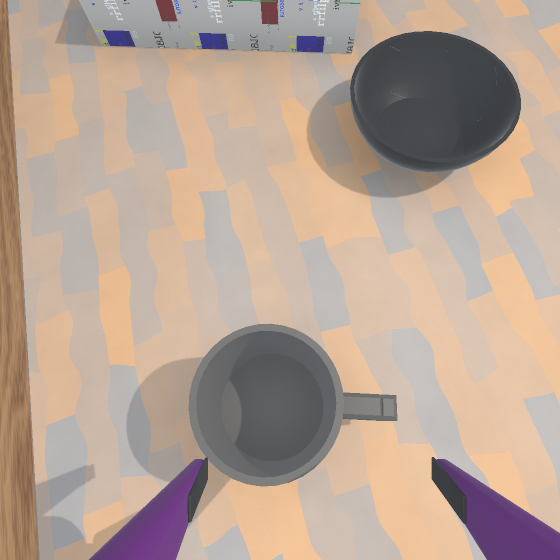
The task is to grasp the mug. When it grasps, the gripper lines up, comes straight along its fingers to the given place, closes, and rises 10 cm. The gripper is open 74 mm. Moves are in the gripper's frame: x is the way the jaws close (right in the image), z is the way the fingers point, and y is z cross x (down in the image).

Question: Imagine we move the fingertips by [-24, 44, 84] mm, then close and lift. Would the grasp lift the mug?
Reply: No

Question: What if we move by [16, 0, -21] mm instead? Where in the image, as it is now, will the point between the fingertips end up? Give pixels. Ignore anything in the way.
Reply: [382, 504]
